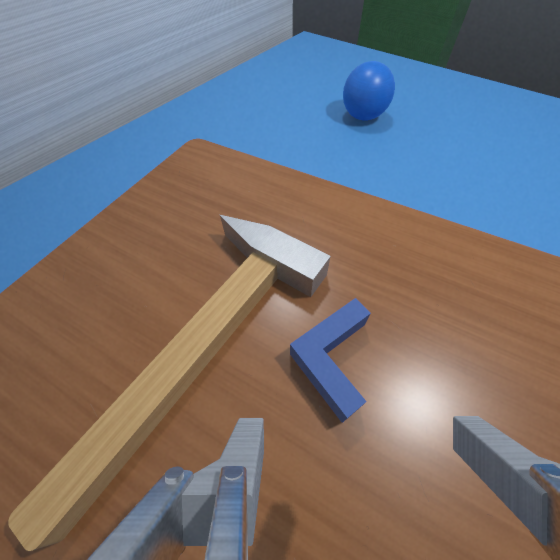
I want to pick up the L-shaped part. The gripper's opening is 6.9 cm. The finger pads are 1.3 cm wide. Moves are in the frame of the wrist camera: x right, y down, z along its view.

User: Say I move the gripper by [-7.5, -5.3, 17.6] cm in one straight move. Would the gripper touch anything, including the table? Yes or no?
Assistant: Yes
